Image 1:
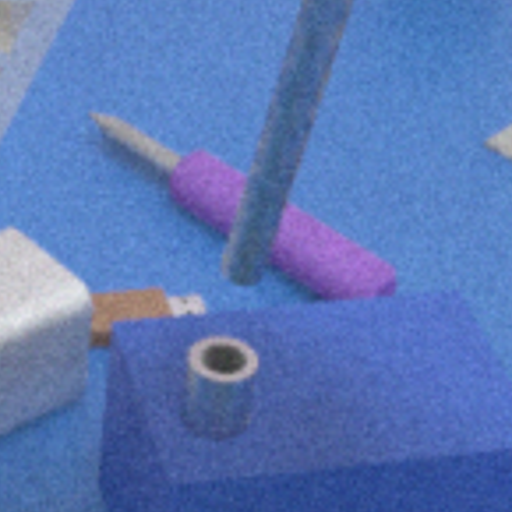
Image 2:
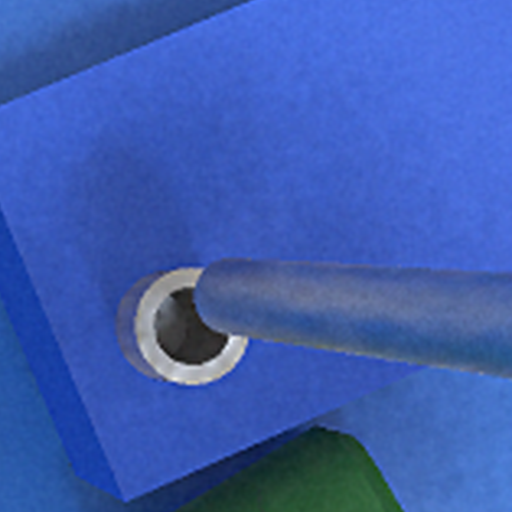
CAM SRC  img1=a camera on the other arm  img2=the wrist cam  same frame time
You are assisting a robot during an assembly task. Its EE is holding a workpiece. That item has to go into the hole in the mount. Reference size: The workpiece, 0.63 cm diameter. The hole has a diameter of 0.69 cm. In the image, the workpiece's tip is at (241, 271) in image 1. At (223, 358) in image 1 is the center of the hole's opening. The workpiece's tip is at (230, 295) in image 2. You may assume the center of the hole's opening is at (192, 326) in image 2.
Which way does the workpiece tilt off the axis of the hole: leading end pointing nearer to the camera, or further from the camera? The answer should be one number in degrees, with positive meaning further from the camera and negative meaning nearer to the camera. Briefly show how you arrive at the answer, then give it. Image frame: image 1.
If it were straight, the workpiece would be seen about 53° from end-on
It's seen about 51° from end-on
Its rear end leans 53 - 51 = 2° nearer to the camera, so its leading end points further from the camera
Final answer: 2
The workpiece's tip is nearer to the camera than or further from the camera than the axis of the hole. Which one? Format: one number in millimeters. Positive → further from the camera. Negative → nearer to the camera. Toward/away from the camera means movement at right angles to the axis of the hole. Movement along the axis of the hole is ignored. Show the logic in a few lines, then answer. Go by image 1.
Leading end at (241, 271), hole at (223, 358)
Gap along the axis ≈ 14.3 mm
Pushed straight in, it lands at (229, 349)
Its miss has a component of 10.7 px further from the camera
Scale that way ≈ 4.31 px/mm
Offset = 10.7 / 4.31 = 2.5 mm
Final answer: 2.5
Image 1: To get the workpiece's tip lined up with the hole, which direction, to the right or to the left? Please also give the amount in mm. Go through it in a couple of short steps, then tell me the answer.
Leading end at (241, 271), hole at (223, 358)
Gap along the axis ≈ 14.3 mm
Pushed straight in, it lands at (229, 349)
Its miss has a component of 5.0 px to the right
Scale that way ≈ 6.82 px/mm
Offset = 5.0 / 6.82 = 0.7 mm
Final answer: 0.7 mm left
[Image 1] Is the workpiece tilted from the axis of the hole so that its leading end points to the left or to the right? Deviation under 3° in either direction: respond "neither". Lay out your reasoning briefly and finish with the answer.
Leading end at (241, 271)
30 mm back along its center line: (296, 100)
If it were straight, that would be at (268, 89)
The difference has a component of 29.1 px to the right
At about 7.67 px/mm, that's 29.1 / 7.67 = 3.8 mm
Its rear end leans asin(3.8 / 30) = 7° that way, so its leading end points to the left
Final answer: left
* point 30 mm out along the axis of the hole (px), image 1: (247, 189)
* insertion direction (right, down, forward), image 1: [-0.04, 0.72, 0.70]
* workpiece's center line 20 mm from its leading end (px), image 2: (318, 305)
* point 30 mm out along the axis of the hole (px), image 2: (263, 327)
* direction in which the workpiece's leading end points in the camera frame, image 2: [-0.21, 0.08, 0.97]
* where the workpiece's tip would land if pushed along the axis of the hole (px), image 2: (199, 297)
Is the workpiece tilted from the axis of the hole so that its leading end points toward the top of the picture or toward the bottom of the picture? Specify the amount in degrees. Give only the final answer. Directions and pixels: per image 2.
2° up
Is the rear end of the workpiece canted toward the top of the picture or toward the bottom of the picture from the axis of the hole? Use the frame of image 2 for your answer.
down
